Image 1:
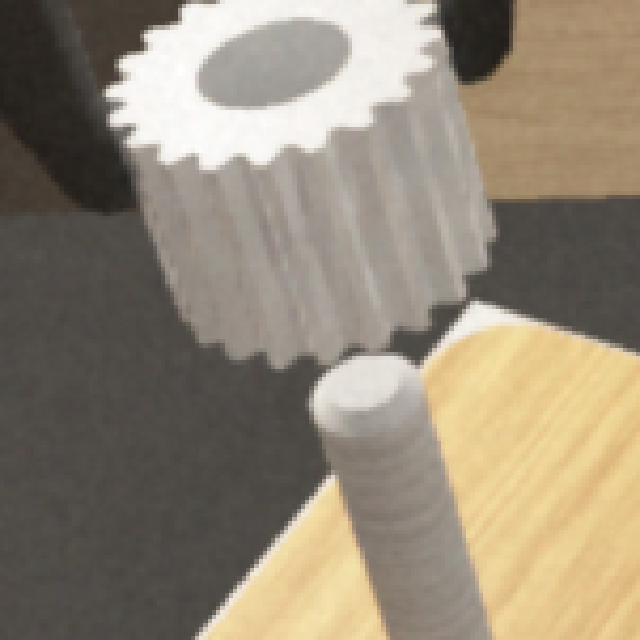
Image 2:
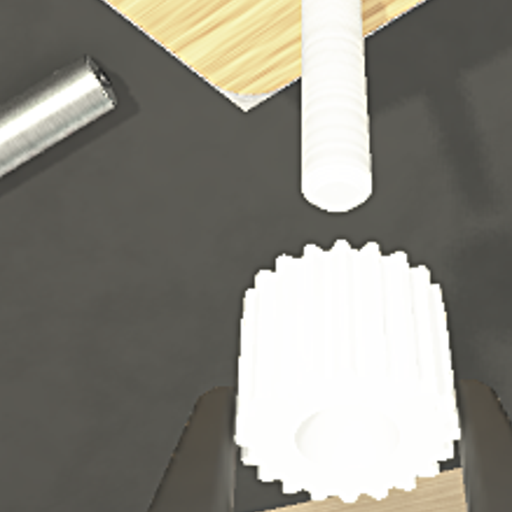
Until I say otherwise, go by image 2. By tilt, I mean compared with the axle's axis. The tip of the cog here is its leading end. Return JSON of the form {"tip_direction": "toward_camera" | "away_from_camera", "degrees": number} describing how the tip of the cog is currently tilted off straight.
{"tip_direction": "away_from_camera", "degrees": 6}
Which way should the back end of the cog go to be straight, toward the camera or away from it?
Away from the camera, by 6°.
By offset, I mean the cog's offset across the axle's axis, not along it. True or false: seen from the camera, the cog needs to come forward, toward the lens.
True
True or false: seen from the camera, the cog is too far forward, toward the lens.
False
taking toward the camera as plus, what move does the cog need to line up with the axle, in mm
+3 mm
